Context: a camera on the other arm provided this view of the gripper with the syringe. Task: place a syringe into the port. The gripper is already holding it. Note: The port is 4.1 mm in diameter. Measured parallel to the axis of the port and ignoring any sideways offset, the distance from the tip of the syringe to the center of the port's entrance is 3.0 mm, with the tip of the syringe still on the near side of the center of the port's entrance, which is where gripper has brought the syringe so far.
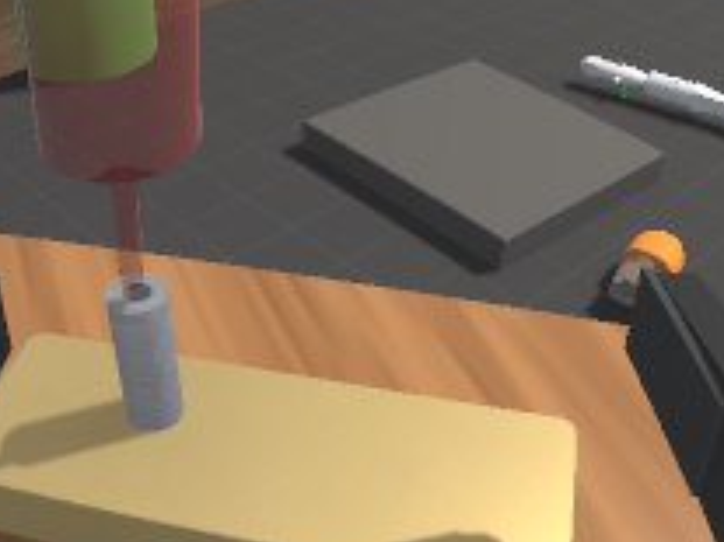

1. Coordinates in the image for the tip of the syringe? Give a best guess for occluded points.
[132, 283]

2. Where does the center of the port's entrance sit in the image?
[136, 292]

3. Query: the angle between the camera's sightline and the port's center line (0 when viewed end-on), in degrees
52.3°

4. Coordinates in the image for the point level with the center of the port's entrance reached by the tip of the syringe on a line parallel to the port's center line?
[135, 301]

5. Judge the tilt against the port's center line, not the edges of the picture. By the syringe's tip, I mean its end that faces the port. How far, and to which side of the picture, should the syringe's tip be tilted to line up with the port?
2.2° to the right

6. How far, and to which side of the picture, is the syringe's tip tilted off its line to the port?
2.2° to the left

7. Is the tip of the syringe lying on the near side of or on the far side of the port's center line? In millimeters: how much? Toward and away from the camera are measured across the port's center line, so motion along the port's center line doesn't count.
near side, 1.8 mm

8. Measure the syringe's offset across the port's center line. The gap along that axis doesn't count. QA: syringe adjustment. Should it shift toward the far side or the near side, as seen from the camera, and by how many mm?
Far side, 1.8 mm

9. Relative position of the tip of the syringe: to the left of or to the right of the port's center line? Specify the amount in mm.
left, 0.4 mm

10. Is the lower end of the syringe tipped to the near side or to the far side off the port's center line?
far side

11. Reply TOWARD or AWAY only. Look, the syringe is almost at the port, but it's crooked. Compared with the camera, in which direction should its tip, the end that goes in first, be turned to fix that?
TOWARD
